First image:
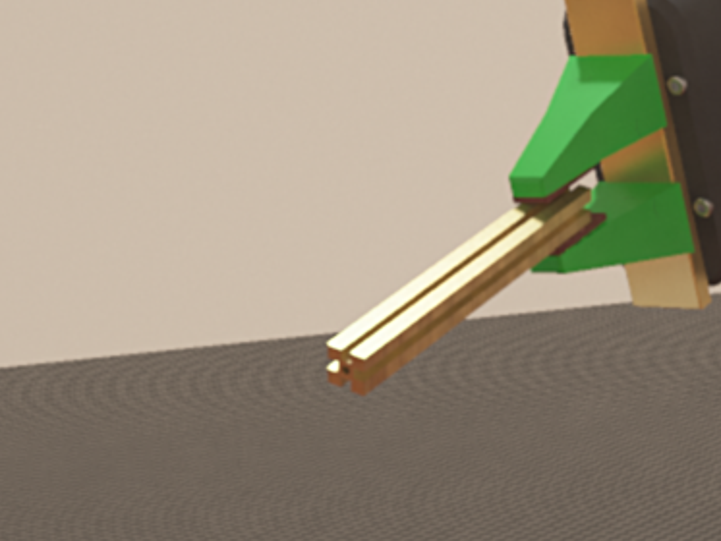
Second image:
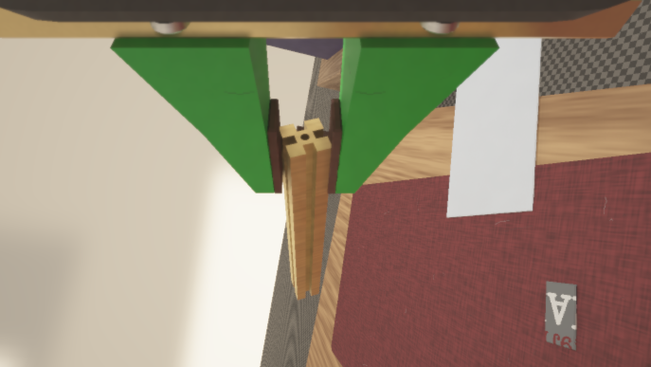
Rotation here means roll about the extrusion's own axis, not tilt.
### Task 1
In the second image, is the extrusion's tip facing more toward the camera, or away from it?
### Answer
away
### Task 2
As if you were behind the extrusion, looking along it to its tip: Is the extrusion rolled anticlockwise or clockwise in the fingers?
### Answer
anticlockwise
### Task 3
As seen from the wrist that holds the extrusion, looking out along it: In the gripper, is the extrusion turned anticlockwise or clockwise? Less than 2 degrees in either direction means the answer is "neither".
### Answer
anticlockwise
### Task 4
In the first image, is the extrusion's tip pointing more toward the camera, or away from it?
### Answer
toward
